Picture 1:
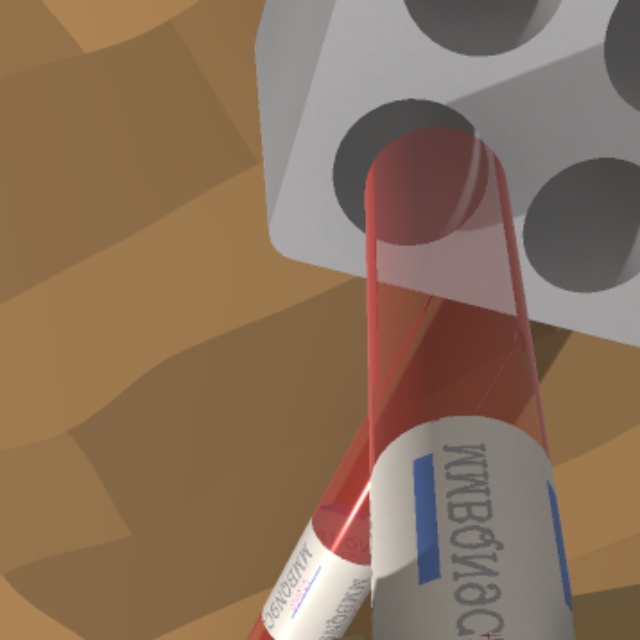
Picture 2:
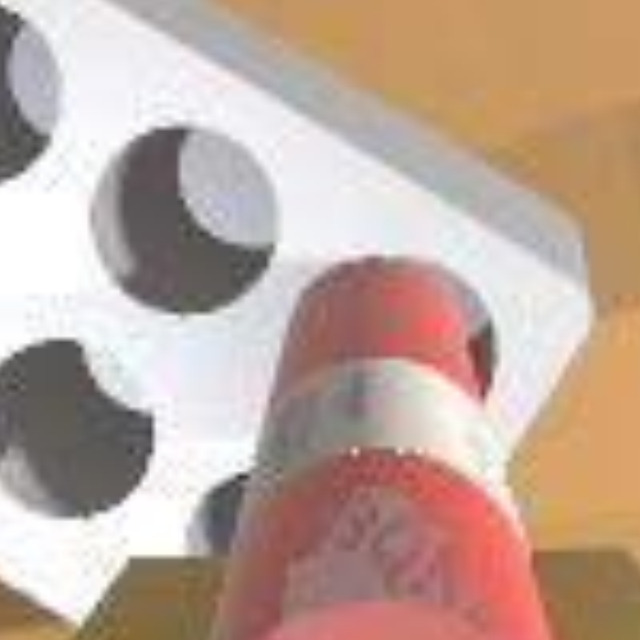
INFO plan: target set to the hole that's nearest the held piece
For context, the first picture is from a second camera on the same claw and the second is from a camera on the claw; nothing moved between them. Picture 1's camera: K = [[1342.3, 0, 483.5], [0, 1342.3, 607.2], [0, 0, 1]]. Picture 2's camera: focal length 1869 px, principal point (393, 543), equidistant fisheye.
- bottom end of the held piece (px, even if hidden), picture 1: (436, 190)
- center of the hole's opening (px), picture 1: (411, 175)
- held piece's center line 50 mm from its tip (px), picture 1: (457, 430)
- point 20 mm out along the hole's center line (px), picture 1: (429, 253)
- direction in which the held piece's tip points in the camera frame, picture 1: [-0.07, -0.73, 0.68]
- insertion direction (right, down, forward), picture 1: [-0.15, -0.70, 0.69]
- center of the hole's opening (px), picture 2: (401, 351)
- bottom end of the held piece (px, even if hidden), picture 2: (373, 342)
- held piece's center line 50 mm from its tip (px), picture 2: (375, 451)
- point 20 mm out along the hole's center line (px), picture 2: (387, 391)
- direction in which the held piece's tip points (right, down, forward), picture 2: [-0.01, -0.28, 0.96]
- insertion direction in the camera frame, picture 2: [0.07, -0.29, 0.95]
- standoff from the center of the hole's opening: 2.7 mm
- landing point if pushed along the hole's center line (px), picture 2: (375, 338)
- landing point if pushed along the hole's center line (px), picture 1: (433, 180)
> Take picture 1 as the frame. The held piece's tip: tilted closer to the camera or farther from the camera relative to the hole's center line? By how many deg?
closer, 1°
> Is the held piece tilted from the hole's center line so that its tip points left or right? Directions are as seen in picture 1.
right
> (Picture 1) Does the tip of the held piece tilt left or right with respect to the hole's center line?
right
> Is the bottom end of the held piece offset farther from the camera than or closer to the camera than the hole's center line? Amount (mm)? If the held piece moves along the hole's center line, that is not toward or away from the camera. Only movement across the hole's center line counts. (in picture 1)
farther, 1.5 mm
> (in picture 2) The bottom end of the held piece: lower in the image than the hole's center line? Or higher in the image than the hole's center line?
higher
